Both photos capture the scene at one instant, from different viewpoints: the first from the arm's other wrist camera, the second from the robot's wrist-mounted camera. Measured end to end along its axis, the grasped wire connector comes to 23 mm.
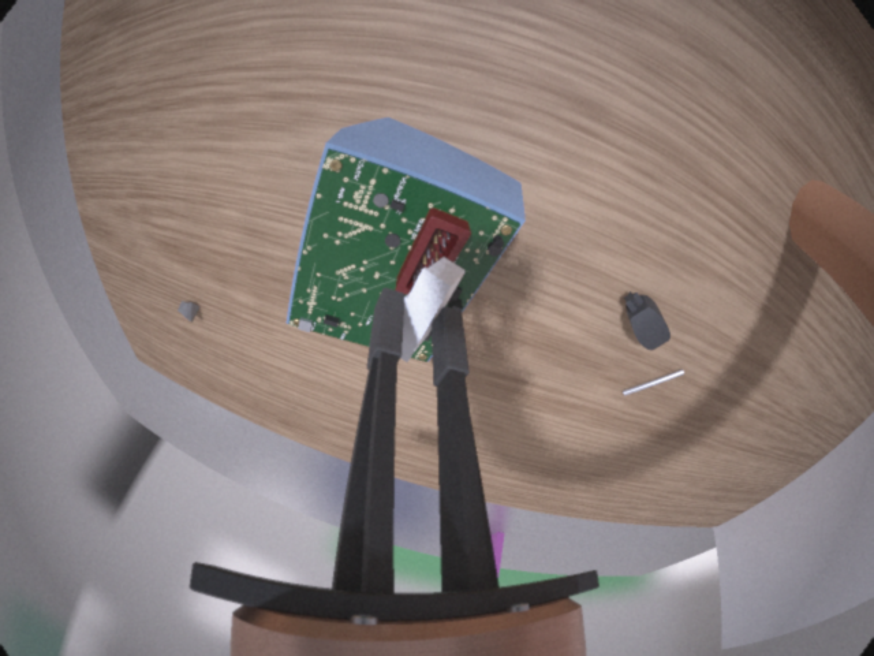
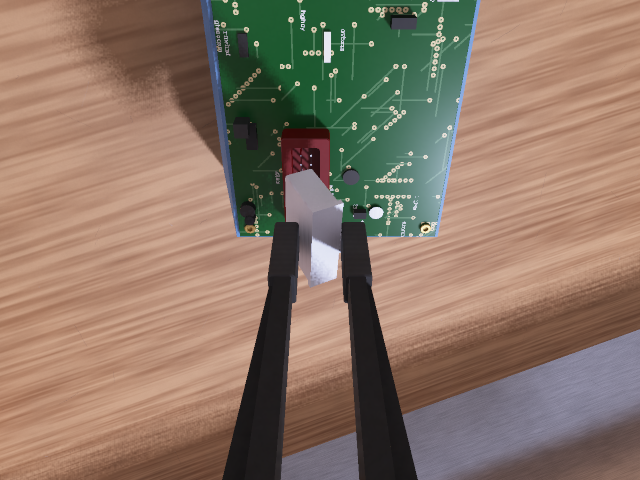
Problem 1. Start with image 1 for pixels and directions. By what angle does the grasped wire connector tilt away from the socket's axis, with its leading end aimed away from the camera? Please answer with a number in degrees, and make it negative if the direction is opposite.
21
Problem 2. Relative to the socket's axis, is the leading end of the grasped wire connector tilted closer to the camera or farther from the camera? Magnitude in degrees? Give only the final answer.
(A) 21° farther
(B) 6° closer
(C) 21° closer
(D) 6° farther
A
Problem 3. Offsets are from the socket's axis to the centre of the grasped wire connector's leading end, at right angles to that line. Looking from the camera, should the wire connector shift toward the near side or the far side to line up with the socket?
Near side
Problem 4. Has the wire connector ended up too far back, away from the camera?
Yes
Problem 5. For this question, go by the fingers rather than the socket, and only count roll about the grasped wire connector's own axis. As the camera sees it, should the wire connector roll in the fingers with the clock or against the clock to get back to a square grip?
against the clock
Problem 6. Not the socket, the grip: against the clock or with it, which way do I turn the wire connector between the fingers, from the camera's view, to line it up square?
against
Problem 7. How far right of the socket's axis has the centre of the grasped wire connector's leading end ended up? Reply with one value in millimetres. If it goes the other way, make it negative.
1
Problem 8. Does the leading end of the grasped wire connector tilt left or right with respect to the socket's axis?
Right
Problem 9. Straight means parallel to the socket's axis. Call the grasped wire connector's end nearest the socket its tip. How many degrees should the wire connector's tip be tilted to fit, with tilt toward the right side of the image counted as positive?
-20°
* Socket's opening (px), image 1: (430, 263)
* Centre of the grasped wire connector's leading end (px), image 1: (434, 298)
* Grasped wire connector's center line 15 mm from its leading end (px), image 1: (421, 311)
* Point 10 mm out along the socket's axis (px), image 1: (431, 276)
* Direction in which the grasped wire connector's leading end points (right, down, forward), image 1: [0.33, -0.42, 0.84]
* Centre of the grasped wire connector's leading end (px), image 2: (298, 210)
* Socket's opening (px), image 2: (306, 188)
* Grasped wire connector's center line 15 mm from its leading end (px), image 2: (315, 234)
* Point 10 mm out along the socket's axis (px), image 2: (305, 200)
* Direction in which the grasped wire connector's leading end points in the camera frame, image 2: [-0.46, -0.64, 0.62]
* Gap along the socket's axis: 21 mm
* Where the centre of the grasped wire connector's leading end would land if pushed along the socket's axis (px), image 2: (300, 183)
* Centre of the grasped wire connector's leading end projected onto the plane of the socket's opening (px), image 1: (433, 269)
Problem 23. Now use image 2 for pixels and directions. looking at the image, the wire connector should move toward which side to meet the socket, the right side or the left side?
the right side
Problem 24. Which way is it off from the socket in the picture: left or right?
Left
